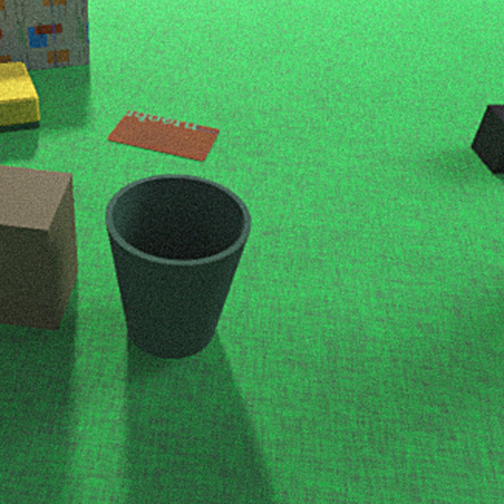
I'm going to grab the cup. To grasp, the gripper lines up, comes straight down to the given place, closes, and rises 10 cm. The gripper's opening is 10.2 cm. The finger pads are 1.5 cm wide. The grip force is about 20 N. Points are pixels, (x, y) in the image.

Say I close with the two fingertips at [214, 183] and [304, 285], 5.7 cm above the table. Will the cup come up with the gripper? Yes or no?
No
